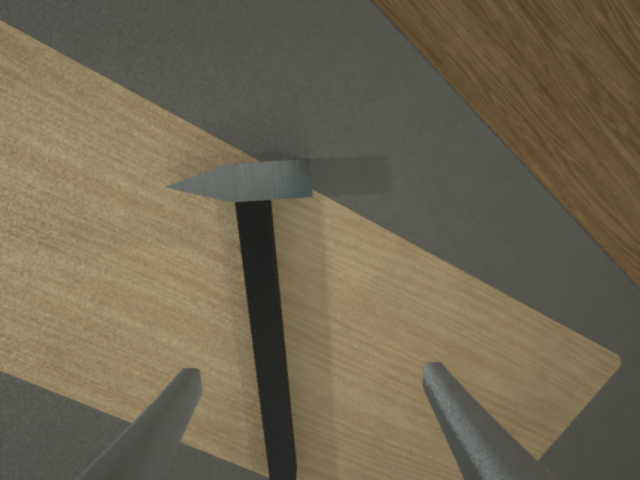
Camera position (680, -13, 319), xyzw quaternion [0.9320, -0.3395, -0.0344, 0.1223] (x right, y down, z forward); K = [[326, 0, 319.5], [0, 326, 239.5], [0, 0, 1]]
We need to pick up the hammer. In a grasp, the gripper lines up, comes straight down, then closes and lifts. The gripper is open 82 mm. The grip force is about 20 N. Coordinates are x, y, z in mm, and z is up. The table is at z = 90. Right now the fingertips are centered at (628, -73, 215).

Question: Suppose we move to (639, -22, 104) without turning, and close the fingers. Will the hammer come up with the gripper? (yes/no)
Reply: yes

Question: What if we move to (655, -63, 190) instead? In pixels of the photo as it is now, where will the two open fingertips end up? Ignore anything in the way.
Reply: (248, 290) and (441, 286)
